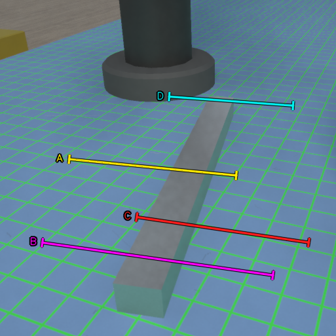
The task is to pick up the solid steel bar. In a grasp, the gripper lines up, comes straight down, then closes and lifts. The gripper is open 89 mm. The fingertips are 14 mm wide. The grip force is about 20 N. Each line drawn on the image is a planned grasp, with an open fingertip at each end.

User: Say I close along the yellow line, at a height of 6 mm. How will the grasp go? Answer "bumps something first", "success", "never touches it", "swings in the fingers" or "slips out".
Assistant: success
